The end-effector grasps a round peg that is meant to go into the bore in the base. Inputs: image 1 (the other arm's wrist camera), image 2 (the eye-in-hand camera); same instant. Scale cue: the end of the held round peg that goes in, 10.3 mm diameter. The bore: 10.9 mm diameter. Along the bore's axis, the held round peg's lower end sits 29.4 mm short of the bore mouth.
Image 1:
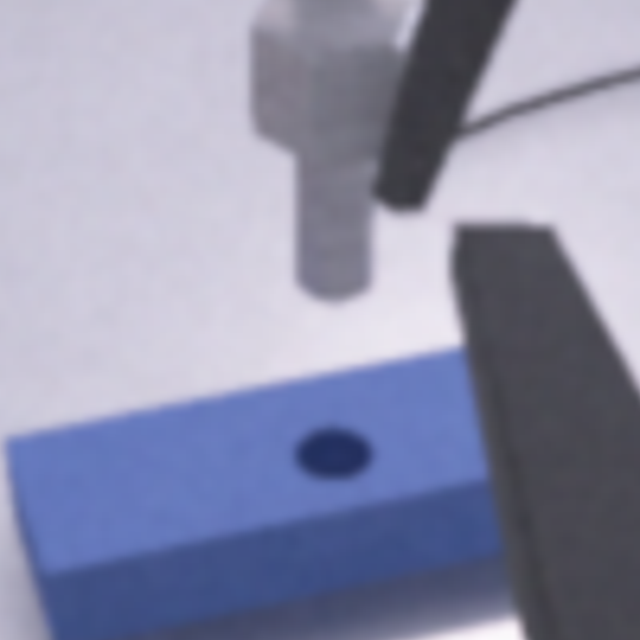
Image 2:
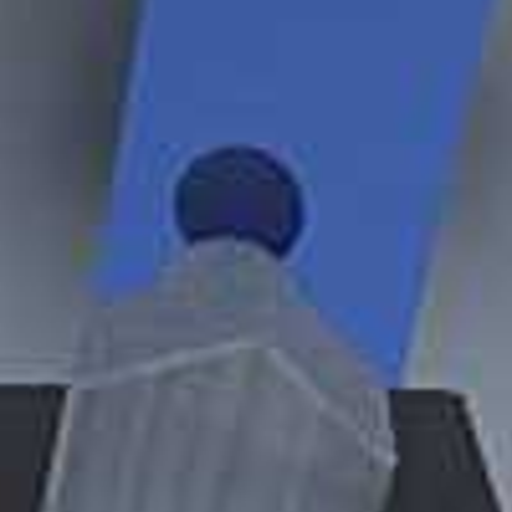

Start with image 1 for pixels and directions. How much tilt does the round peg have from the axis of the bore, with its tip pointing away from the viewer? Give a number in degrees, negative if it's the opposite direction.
-1.5
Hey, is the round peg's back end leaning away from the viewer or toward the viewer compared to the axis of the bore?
away
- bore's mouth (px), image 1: (333, 453)
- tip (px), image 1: (334, 284)
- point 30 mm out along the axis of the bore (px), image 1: (335, 282)
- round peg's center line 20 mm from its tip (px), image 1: (335, 155)
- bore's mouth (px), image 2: (239, 210)
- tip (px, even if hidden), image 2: (227, 305)
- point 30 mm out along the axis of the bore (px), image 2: (224, 307)
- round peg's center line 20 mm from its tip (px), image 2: (221, 394)
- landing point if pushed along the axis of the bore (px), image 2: (241, 210)
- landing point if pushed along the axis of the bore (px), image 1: (333, 452)
